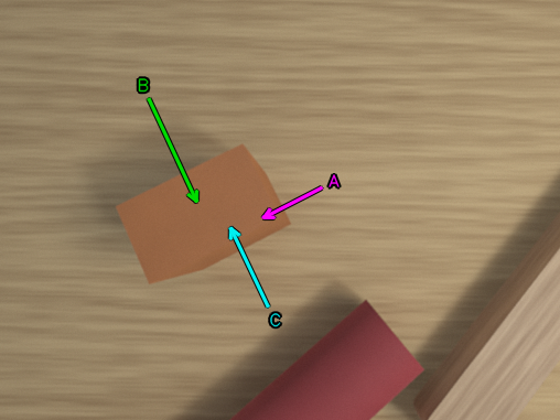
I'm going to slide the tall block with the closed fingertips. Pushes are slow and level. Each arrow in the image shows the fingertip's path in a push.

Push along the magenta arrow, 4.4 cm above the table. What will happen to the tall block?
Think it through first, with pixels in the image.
The push goes from (321, 188) to (263, 217).
In the image, it goes mostly left.
The center of mass is at (219, 216). Projected to the push's height, it's at (212, 215).
The push's line passes below the center of mass.
Pushing left, below the center of mass, turns it clockwise.
Answer: It slides, and turns clockwise by about 15° (seen from above).
